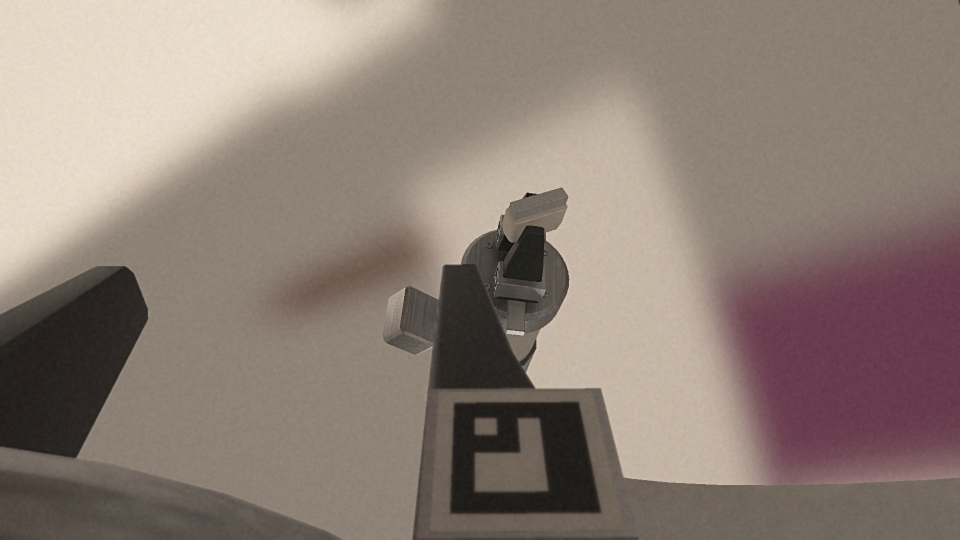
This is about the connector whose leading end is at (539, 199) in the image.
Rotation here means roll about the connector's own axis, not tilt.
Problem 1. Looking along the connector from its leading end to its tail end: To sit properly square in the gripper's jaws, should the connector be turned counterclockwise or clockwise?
clockwise
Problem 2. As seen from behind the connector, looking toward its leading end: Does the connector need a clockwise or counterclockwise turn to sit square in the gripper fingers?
counterclockwise
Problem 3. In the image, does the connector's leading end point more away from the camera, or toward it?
toward
